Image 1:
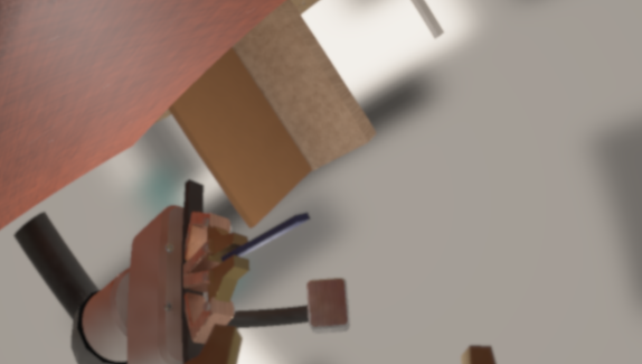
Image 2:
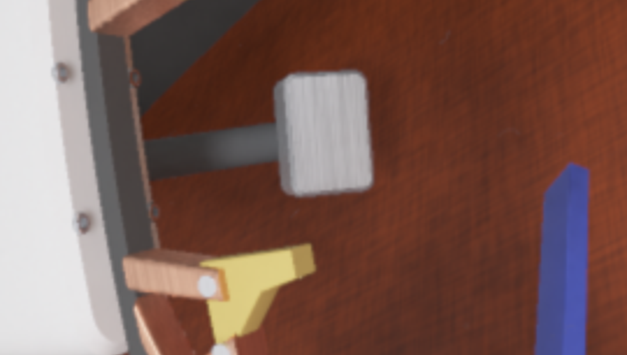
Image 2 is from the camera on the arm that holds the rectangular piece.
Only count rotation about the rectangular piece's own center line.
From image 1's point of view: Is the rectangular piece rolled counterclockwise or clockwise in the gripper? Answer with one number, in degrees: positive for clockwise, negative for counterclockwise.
-26
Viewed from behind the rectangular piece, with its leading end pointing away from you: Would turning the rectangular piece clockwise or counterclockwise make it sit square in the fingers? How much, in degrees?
26 deg counterclockwise
